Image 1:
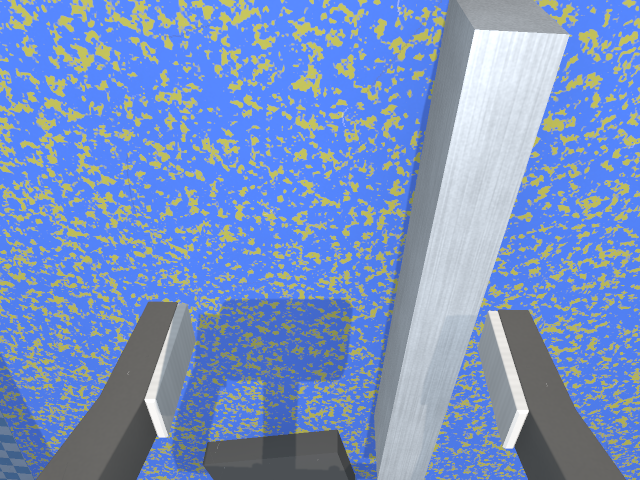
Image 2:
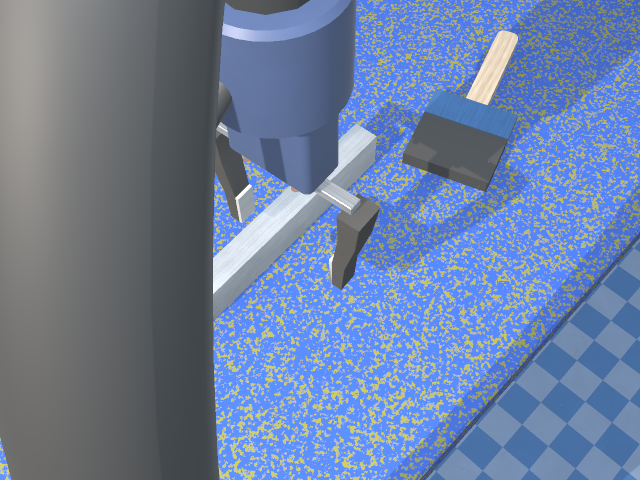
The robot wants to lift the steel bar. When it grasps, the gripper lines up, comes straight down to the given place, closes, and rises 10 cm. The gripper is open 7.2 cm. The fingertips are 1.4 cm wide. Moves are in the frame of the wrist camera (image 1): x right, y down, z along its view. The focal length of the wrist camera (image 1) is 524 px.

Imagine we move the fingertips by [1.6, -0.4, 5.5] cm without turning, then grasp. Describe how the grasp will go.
It's held firmly, and lifts cleanly.

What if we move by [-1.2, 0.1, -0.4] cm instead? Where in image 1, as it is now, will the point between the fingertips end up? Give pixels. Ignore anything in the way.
[284, 333]

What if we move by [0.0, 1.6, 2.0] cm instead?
[333, 368]

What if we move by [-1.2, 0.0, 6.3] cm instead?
[297, 297]

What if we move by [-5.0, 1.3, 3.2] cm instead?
[170, 350]
